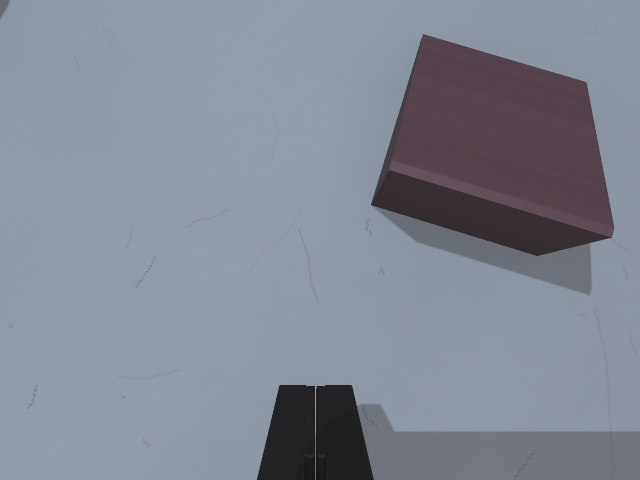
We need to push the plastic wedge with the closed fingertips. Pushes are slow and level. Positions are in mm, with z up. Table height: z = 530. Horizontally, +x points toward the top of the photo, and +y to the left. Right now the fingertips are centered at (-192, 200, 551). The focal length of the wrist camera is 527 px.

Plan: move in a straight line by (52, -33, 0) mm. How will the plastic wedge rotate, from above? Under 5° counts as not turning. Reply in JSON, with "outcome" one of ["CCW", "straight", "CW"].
{"outcome": "straight"}

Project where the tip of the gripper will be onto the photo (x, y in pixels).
(468, 186)

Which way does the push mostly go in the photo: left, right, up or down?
up

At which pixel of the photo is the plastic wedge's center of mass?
(485, 155)
